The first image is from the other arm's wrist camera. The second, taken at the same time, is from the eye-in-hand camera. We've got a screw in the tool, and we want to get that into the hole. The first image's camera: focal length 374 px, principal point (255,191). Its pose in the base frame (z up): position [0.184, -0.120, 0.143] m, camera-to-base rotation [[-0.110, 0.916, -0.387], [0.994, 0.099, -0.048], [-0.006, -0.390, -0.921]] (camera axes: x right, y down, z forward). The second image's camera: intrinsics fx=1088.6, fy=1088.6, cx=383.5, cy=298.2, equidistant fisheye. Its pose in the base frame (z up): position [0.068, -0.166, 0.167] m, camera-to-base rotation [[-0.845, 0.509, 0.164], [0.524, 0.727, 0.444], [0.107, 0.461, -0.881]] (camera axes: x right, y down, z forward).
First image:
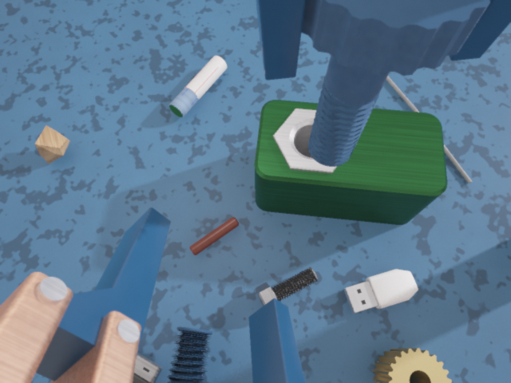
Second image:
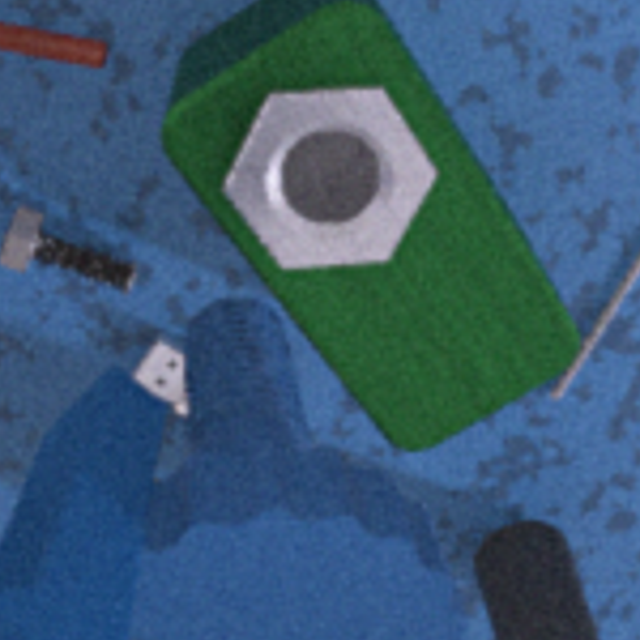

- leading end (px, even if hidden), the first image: (329,148)
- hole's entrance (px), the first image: (313,138)
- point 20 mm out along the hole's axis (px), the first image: (320,112)
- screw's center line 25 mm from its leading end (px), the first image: (346,101)
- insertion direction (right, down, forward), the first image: [0.01, 0.39, 0.92]
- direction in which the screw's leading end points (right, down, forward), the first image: [-0.02, 0.45, 0.89]
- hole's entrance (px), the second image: (330,182)
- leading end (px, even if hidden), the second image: (235,341)
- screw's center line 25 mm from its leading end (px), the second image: (246,433)
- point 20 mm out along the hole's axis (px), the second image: (339,230)
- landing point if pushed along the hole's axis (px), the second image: (238,259)
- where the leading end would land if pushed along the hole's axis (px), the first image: (317,181)
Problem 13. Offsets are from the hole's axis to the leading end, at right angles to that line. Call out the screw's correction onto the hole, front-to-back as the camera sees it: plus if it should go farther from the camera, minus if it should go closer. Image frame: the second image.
-13.2 mm
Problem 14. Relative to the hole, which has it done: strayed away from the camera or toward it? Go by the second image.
away
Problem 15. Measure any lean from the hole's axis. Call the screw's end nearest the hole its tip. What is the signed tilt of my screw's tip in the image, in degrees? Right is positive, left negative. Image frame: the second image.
-4°
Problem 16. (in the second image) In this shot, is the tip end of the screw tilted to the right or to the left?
It's tilted to the left.
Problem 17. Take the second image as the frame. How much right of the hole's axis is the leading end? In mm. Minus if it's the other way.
-16.4
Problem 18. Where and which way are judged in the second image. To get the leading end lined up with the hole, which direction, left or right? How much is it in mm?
16.4 mm right
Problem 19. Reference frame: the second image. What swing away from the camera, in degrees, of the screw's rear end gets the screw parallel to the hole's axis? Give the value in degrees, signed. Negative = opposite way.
1
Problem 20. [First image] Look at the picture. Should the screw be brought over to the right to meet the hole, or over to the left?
left
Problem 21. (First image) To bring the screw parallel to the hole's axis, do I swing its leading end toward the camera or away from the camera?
away
